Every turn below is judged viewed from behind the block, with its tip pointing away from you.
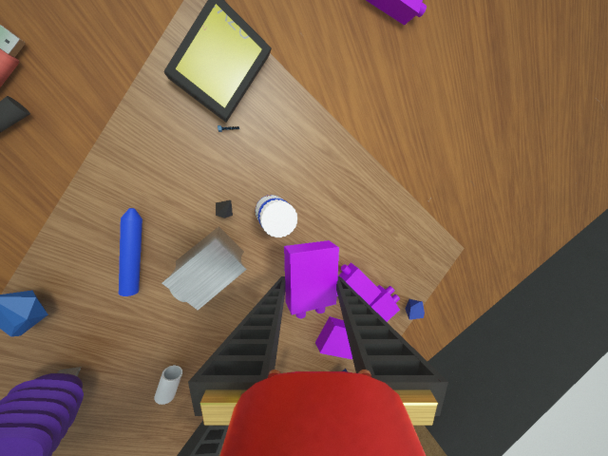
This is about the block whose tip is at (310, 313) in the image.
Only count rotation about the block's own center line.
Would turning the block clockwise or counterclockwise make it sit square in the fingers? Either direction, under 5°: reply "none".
Clockwise
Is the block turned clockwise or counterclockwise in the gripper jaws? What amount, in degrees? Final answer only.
20° counterclockwise
